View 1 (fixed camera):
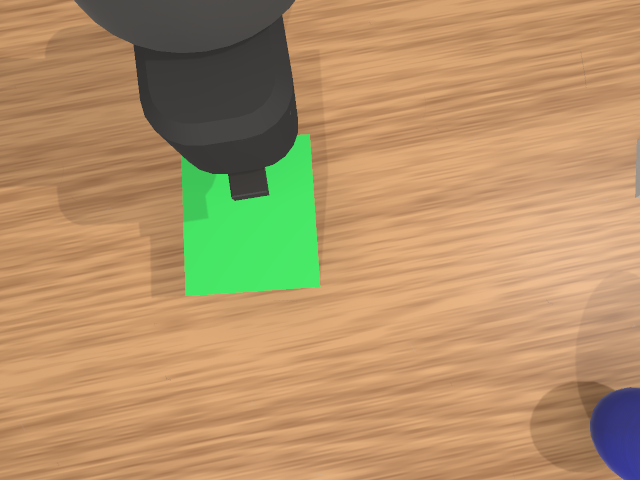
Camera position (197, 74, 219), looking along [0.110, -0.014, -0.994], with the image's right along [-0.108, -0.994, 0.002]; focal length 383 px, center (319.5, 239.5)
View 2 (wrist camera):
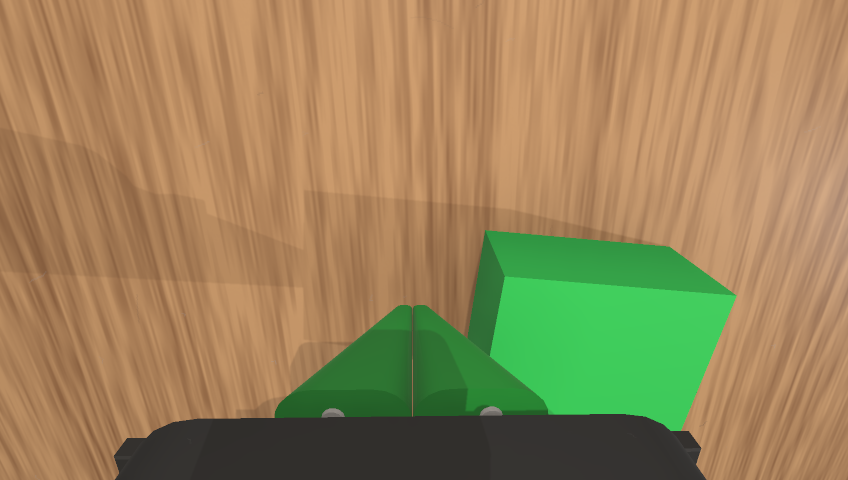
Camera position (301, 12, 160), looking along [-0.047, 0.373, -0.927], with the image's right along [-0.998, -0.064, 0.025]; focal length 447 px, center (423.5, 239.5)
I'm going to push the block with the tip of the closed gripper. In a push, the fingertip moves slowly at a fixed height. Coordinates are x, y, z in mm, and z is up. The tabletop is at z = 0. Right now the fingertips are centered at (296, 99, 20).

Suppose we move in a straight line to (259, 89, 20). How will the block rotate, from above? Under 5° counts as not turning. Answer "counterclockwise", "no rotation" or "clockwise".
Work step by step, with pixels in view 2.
The push goes from (412, 317) to (516, 298).
In view 2, it goes mostly right.
The center of mass is at (577, 335).
The push's line passes above the center of mass.
Pushing right, above the center of mass, turns it clockwise.
Answer: clockwise
